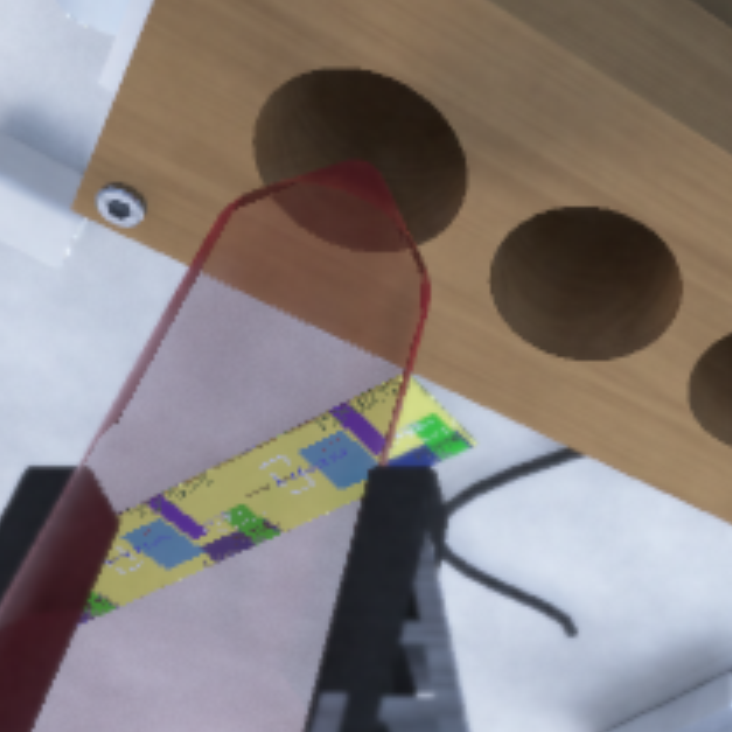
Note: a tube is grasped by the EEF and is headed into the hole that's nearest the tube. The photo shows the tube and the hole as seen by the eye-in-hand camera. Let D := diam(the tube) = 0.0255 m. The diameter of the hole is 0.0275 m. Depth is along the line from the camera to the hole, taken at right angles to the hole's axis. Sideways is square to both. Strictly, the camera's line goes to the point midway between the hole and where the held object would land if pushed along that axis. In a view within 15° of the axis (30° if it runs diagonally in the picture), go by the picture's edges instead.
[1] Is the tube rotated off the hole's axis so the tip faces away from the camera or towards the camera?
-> Away
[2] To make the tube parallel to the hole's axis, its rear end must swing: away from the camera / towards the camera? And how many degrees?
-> Away, 2°
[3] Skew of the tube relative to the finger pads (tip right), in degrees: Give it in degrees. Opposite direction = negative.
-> 0
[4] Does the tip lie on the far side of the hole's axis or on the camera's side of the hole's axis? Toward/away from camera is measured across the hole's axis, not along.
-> Far side
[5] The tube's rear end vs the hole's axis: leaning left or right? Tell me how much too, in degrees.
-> Left, 1°
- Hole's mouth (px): (361, 165)
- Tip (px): (359, 181)
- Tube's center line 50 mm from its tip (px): (256, 436)
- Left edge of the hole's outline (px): (255, 122)
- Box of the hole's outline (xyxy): [252, 67, 467, 252]
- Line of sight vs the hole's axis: 34°
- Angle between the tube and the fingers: 5°
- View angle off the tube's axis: 33°
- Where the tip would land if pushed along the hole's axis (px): (362, 173)
